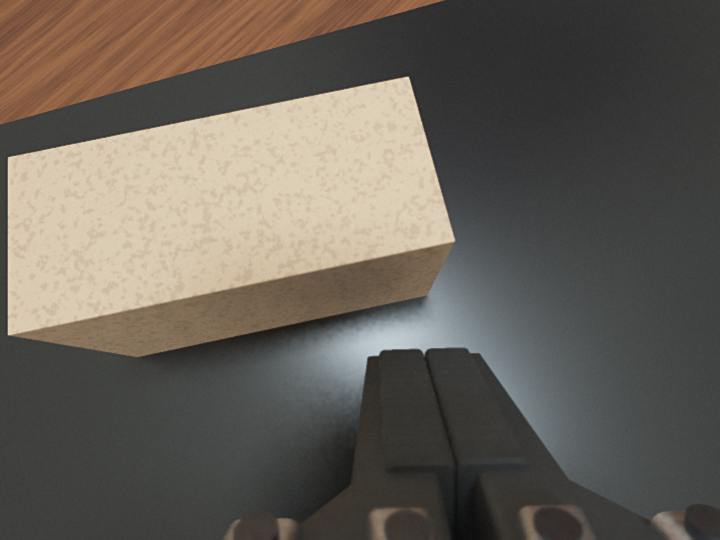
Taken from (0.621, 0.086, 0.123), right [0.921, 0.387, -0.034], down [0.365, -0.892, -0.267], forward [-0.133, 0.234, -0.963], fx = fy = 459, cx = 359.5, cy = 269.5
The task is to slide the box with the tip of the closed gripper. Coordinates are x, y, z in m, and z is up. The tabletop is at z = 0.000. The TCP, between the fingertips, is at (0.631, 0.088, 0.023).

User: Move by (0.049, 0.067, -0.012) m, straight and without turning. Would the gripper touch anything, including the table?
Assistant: No

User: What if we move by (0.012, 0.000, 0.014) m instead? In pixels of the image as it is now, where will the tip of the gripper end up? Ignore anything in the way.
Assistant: (497, 434)

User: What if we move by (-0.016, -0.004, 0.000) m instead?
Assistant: (347, 390)
